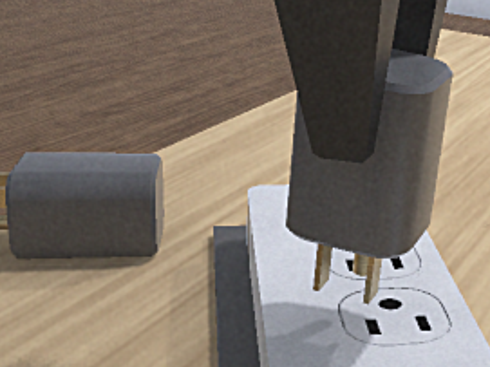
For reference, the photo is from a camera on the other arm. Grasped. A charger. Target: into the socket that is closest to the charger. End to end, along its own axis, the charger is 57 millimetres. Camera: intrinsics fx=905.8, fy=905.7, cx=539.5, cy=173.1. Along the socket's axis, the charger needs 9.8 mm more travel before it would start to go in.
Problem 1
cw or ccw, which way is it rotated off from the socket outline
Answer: cw
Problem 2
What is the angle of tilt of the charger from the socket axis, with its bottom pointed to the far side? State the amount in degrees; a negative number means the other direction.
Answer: 2
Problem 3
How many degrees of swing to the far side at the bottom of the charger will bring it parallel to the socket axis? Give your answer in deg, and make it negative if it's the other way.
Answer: -2
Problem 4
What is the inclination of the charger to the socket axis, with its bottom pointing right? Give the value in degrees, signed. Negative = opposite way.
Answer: -4
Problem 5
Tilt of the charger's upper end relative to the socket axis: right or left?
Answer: Right
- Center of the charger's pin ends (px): (353, 283)
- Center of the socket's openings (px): (394, 314)
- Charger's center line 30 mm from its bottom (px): (366, 172)
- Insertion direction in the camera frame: [-0.11, 0.94, 0.33]
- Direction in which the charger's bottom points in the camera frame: [-0.18, 0.92, 0.36]
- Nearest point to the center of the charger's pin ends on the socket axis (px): (396, 280)
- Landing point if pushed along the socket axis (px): (351, 317)
